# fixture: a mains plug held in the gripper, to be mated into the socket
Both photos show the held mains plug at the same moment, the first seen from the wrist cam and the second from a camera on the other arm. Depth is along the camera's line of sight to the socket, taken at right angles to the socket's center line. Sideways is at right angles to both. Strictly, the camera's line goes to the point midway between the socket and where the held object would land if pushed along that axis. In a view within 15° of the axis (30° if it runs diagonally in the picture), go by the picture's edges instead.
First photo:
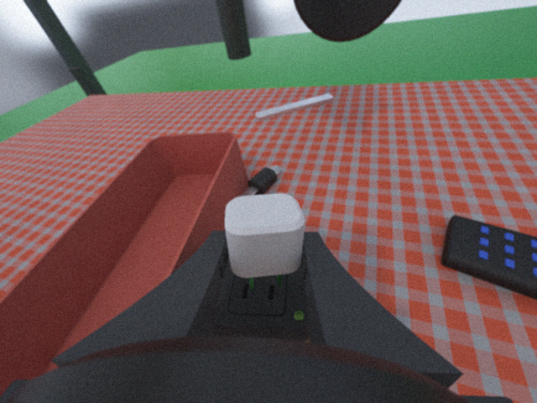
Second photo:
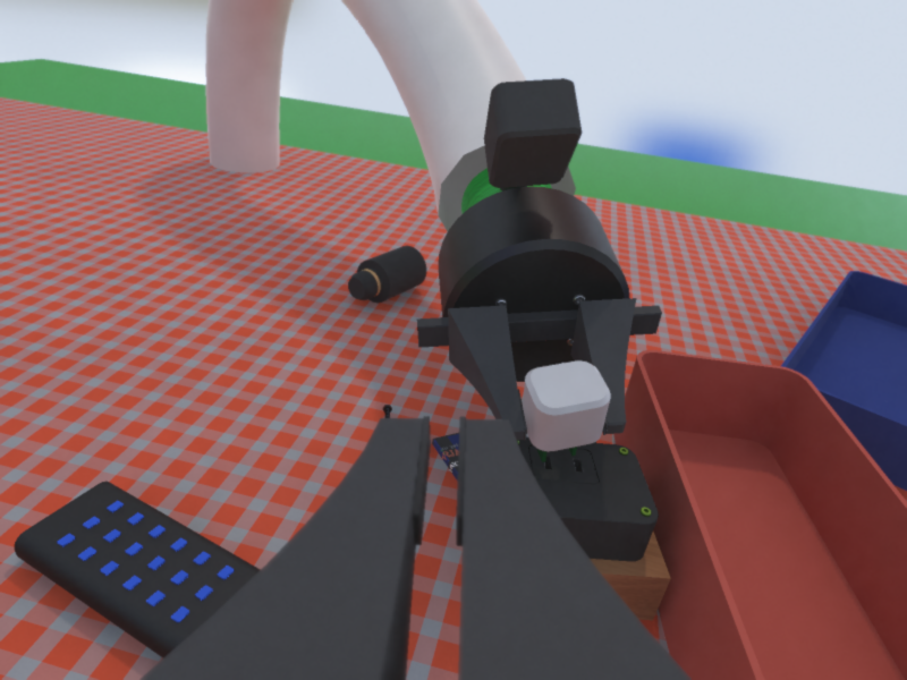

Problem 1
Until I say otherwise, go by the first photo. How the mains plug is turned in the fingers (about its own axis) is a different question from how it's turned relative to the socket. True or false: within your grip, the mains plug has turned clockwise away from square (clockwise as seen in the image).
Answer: False

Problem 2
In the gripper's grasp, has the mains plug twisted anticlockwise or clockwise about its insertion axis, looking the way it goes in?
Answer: Anticlockwise

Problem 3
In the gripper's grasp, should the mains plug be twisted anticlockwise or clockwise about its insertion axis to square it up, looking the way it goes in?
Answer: Clockwise

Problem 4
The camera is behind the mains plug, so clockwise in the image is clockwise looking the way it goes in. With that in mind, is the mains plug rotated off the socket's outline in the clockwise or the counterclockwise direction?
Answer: It's rotated off in the counterclockwise direction.

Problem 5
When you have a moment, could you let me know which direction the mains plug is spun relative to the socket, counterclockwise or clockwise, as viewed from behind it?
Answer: Counterclockwise

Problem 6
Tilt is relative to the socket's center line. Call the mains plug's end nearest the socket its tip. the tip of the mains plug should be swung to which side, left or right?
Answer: right

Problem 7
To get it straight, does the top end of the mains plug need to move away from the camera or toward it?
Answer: Toward

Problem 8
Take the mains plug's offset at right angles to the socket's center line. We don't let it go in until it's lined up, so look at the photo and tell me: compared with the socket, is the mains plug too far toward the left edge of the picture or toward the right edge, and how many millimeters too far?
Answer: Toward the right edge, 5 mm
